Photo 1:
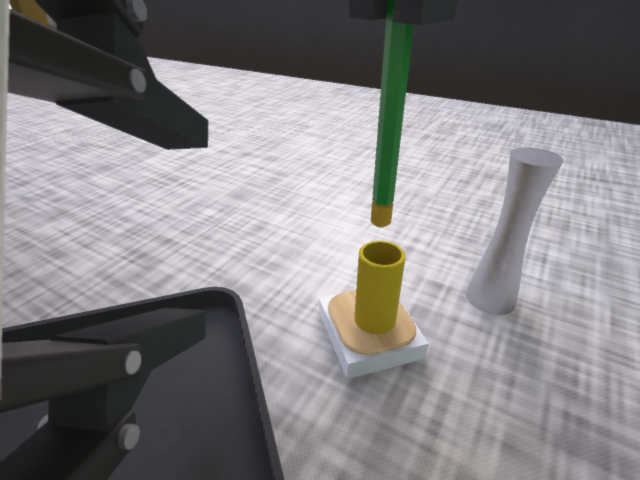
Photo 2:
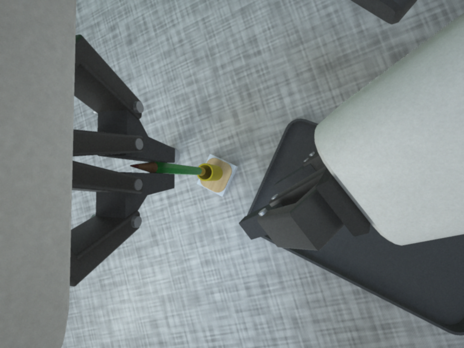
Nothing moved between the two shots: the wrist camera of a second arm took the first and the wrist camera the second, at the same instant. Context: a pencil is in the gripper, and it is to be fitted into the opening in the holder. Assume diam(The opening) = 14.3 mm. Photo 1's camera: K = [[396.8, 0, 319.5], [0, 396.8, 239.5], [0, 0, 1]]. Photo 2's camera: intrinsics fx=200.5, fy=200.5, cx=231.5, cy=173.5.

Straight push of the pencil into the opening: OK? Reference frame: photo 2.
Not yet. Move the pencil 2.8 mm away from the viewer. Then push it straight in.
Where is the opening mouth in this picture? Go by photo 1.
(382, 253)
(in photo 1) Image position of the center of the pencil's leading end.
(380, 223)
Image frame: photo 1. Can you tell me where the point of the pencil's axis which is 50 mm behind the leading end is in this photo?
(395, 68)
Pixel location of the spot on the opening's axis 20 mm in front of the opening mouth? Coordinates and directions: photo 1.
(387, 205)
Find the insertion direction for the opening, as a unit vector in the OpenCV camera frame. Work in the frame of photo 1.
[0.00, 0.83, 0.56]
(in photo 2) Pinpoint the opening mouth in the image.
(204, 172)
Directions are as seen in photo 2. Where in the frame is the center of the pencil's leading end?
(202, 171)
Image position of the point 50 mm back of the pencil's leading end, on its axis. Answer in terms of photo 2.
(173, 169)
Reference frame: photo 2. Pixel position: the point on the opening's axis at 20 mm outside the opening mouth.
(196, 171)
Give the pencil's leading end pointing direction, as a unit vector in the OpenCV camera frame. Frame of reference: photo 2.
[0.22, 0.02, 0.97]
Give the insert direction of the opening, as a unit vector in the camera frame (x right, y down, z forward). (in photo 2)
[0.22, 0.02, 0.97]
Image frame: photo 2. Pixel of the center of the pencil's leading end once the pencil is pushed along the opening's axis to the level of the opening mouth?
(207, 172)
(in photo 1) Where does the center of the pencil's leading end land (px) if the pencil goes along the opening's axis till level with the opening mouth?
(377, 256)
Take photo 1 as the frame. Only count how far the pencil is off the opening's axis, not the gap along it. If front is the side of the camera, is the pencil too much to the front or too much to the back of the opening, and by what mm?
Too much to the front, 2.3 mm.
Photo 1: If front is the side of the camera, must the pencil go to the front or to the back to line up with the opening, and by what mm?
To the back, 2.3 mm.
